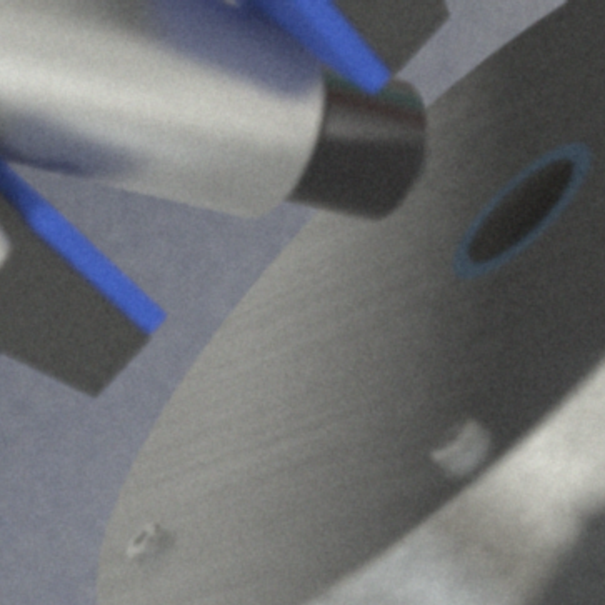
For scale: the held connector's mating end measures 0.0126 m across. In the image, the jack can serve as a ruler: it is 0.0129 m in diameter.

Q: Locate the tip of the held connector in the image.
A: (401, 155)
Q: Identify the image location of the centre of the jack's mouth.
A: (520, 210)
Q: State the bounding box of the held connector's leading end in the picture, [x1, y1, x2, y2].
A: [372, 105, 431, 204]
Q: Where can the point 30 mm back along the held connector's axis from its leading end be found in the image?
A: (101, 76)
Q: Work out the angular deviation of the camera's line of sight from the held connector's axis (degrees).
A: 57 deg
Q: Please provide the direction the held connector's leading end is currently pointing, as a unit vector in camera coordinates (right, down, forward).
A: [0.84, 0.13, 0.52]
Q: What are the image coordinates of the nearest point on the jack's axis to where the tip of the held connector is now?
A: (430, 117)
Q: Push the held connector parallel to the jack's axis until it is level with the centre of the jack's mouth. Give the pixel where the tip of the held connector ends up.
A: (492, 248)
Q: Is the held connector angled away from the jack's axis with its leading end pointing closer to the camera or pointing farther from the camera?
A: farther
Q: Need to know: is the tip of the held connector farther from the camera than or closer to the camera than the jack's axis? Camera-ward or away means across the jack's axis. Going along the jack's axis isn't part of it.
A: closer
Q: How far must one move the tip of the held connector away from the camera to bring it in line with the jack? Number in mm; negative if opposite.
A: 2
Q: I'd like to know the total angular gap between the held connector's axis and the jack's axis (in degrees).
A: 33 deg
